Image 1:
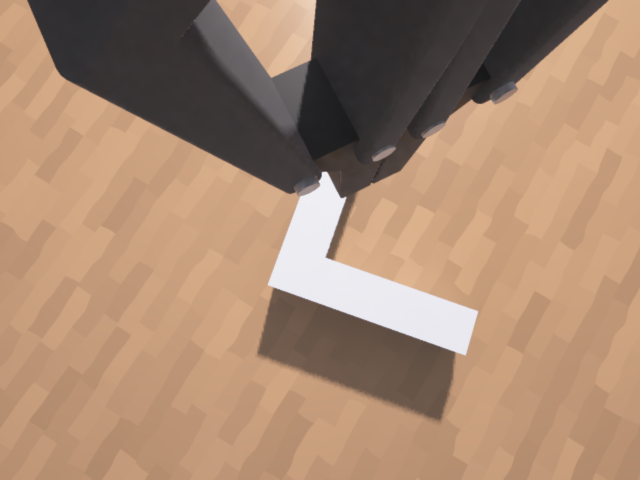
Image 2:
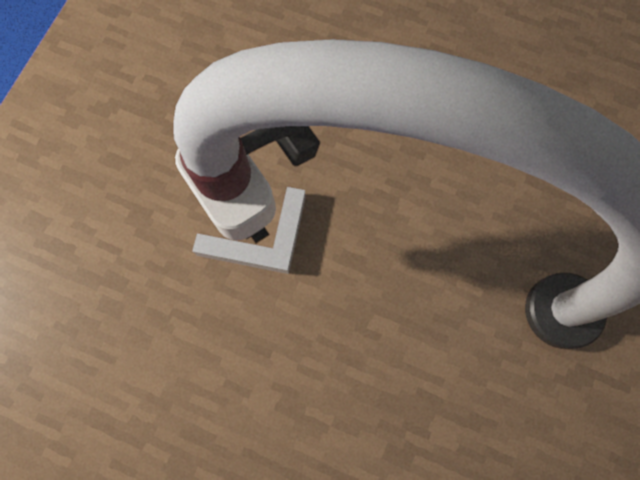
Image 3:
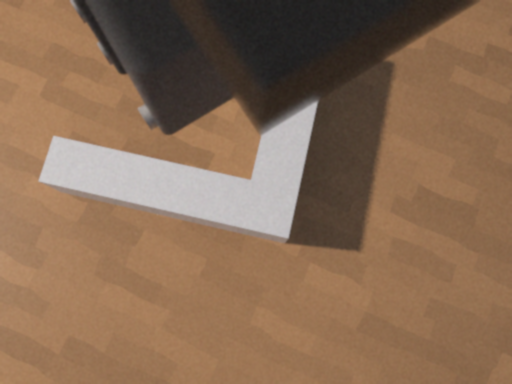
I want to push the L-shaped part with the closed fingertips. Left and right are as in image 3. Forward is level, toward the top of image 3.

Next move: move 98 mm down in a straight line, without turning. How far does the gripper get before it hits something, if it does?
About 90 mm
